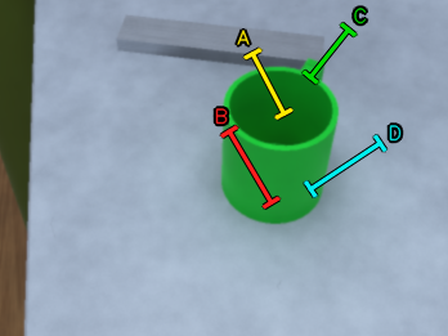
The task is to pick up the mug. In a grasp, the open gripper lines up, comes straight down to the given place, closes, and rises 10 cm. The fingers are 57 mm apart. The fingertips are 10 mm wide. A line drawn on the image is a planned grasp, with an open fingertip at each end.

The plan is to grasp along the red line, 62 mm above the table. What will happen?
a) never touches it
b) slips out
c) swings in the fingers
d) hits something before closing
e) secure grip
d
